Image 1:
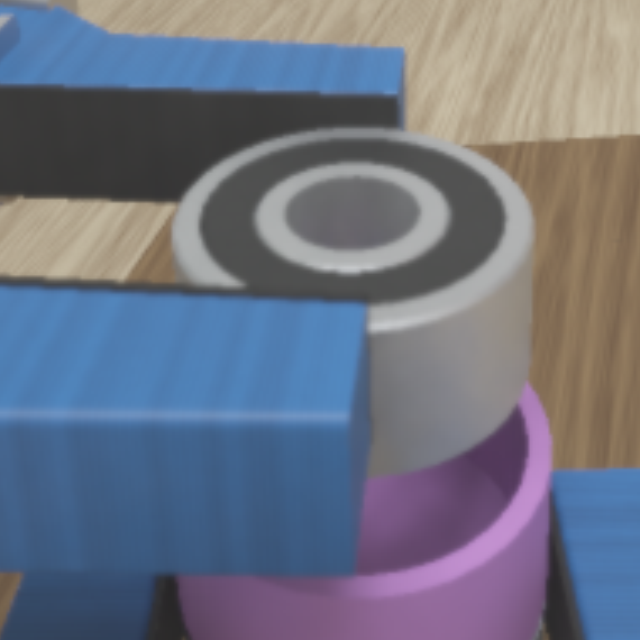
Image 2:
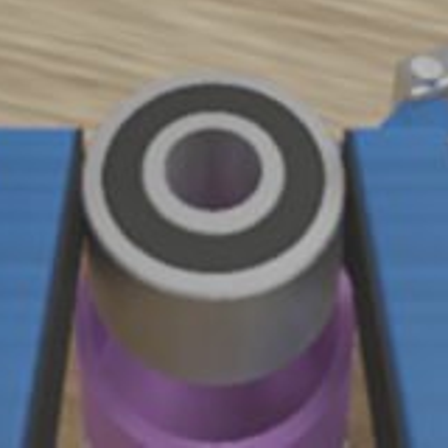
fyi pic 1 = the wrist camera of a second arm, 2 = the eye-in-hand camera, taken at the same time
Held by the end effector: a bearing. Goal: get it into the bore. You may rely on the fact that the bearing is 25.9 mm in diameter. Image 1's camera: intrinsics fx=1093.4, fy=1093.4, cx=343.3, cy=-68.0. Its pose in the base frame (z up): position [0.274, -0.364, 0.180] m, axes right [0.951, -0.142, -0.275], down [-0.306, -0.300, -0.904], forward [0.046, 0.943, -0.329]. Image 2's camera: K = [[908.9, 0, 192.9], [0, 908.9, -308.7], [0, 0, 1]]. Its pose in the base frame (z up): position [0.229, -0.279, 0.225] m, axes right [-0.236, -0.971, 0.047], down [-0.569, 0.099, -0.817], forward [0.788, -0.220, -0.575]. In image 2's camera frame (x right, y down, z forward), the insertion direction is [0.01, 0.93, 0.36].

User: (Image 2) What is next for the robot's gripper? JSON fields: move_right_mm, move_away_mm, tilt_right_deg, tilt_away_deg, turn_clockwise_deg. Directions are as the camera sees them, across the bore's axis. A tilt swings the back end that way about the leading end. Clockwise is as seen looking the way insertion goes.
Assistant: {"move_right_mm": 0.0, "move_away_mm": 0.0, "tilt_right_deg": 0, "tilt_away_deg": 0, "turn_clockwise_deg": 0}
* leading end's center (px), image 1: (356,344)
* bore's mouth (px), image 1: (358,430)
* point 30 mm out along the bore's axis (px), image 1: (348,76)
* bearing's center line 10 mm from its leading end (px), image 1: (352,228)
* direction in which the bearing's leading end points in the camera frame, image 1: [0.03, 0.95, 0.31]
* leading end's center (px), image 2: (213,250)
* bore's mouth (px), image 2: (214,304)
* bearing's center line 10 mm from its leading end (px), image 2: (213,178)
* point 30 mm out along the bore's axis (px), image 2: (212,83)
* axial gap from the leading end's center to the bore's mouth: 7.9 mm
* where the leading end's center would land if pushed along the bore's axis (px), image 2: (214,304)
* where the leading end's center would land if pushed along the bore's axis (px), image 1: (358,429)
